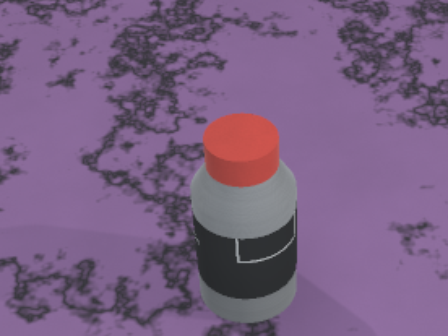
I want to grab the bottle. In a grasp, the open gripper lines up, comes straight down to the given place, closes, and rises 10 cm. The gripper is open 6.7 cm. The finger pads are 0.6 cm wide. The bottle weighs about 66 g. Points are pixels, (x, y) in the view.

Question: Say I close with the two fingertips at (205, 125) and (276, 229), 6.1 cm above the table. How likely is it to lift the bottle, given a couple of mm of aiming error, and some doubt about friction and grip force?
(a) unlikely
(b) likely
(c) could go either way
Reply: b
